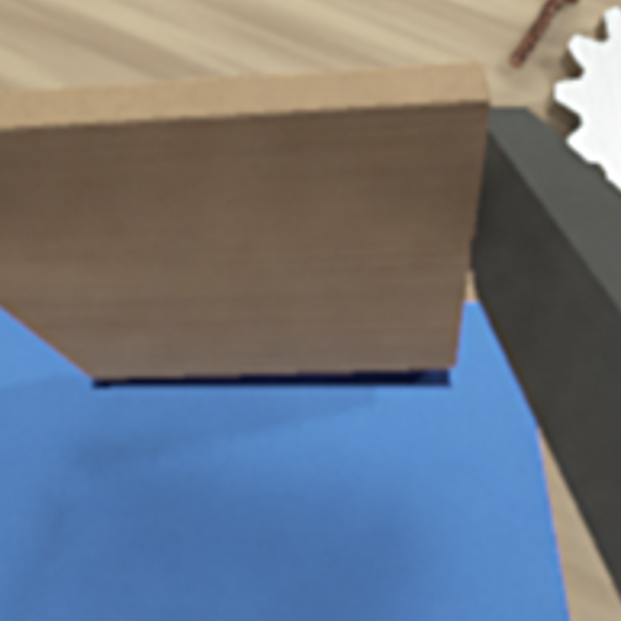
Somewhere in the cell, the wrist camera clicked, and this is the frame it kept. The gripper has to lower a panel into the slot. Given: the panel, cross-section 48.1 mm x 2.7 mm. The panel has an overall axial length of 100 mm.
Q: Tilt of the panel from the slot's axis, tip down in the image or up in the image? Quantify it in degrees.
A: Down, 0.2 deg
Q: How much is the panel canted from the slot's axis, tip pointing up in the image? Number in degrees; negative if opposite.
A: -0.2
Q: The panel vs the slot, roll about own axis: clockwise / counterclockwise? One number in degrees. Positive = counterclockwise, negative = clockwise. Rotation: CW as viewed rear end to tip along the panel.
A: 0.0
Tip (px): (269, 361)
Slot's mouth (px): (270, 369)
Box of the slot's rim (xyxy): [91, 349, 452, 388]
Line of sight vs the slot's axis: 9.2 deg
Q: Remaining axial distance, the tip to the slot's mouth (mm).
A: Hard to tell when looking along the axis: roughly 0 to 18 mm. A look from the side would settle it.
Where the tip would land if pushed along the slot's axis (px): (264, 376)
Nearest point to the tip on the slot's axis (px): (275, 353)
